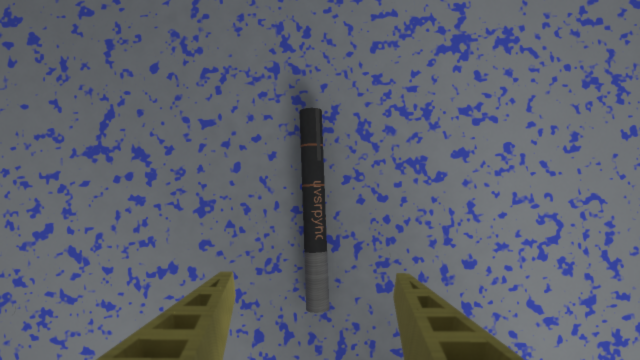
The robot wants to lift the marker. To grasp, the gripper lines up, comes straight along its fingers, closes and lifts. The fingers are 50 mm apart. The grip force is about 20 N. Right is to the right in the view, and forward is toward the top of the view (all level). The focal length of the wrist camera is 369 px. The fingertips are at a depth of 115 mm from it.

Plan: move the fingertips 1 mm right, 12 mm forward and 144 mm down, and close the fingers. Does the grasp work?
Yes.
